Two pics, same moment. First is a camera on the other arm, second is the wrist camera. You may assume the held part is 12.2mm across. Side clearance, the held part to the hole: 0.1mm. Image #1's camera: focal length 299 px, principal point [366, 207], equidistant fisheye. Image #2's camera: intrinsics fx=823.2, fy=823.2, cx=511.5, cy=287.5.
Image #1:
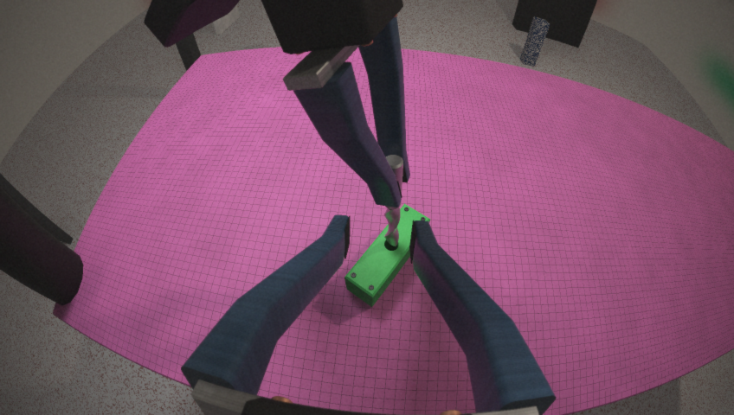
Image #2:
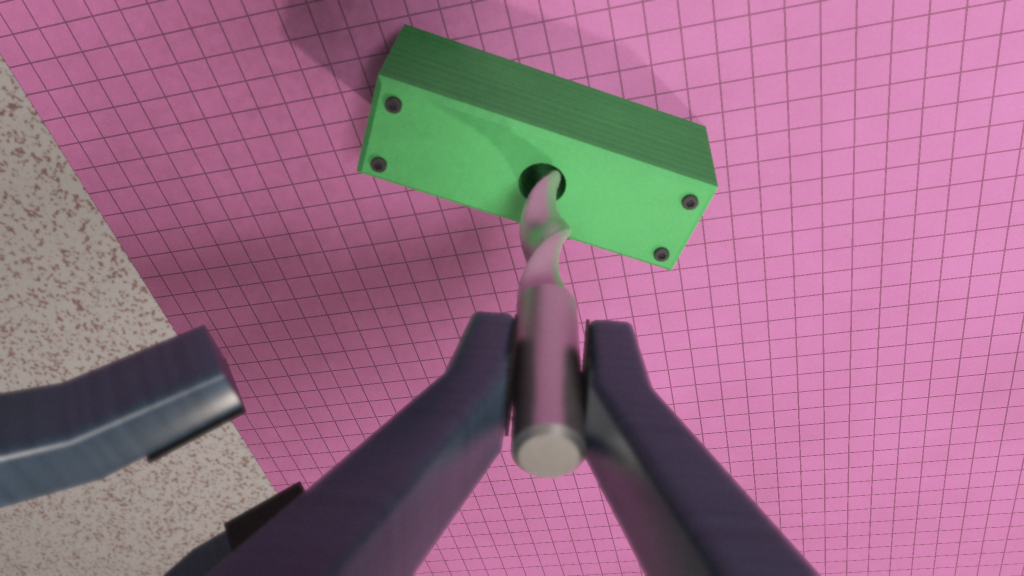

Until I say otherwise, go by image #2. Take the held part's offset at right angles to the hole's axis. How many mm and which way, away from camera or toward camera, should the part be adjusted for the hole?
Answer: 1 mm away from the camera.

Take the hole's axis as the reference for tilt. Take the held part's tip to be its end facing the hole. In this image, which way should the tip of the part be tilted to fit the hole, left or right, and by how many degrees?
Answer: Right, 3 degrees

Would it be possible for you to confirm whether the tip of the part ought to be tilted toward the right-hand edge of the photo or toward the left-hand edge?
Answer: It ought to be tilted toward the right-hand edge.

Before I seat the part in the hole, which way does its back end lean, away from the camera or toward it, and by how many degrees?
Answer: Toward the camera, by 5 degrees.

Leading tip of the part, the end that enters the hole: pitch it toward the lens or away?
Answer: Toward the lens

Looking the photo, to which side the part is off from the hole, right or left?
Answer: Right
